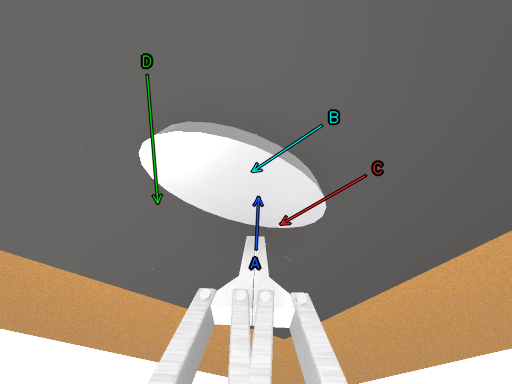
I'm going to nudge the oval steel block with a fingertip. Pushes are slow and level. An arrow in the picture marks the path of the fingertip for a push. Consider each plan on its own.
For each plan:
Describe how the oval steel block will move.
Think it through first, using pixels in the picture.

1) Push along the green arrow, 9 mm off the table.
Center of mass: [241, 178]
Path: [147, 75] to [157, 203]
Looking along the push, its line passes 39 mm right of the center of mass.
Pushing on the right turns it counterclockwise.
Answer: It slides, and turns counterclockwise by about 40° (seen from above).

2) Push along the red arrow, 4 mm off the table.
Center of mass: [241, 178]
Path: [365, 175] to [281, 224]
Looking along the push, its line passes 38 mm left of the center of mass.
Pushing on the left turns it clockwise.
Answer: It slides, and turns clockwise by about 35° (seen from above).
